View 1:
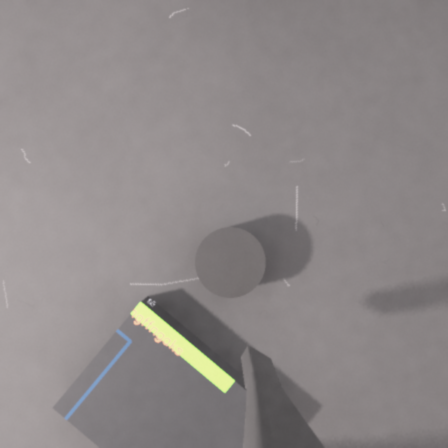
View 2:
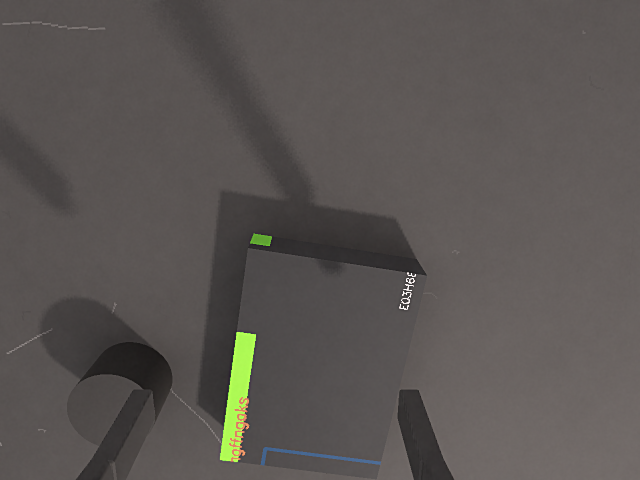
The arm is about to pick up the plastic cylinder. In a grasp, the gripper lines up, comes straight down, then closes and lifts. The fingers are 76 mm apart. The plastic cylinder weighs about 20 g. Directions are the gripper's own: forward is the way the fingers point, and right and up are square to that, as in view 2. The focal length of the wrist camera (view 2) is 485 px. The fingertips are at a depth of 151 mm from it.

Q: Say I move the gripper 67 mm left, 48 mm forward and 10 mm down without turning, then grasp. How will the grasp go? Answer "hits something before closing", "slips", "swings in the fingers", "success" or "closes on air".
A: slips

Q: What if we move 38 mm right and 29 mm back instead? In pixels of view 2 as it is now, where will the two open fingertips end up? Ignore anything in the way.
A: [268, 473] and [562, 472]

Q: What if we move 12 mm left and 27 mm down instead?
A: [125, 475] and [358, 474]

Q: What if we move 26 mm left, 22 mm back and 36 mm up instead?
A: [7, 334] and [319, 335]

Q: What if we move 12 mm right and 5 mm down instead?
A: [194, 416] and [434, 415]

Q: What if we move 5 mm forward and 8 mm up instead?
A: [157, 372] and [396, 372]

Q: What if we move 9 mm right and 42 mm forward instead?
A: [209, 339] and [402, 339]

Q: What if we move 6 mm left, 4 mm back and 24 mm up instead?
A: [123, 341] and [385, 341]
